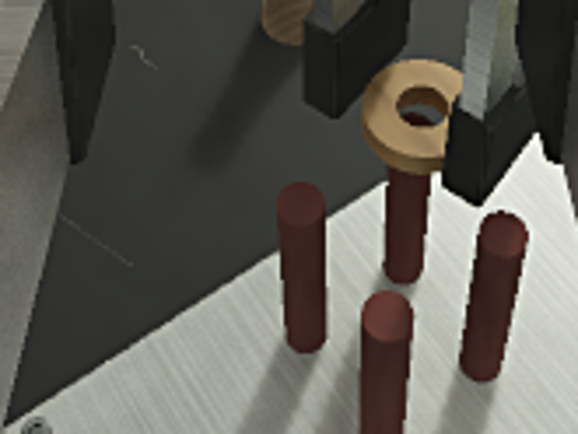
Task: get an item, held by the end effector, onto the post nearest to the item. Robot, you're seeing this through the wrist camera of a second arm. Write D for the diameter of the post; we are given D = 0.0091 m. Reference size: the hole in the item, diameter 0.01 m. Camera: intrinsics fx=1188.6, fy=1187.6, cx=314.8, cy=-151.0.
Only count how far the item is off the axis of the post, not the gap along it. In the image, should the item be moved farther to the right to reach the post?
No

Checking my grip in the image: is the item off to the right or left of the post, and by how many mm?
Right, 1 mm
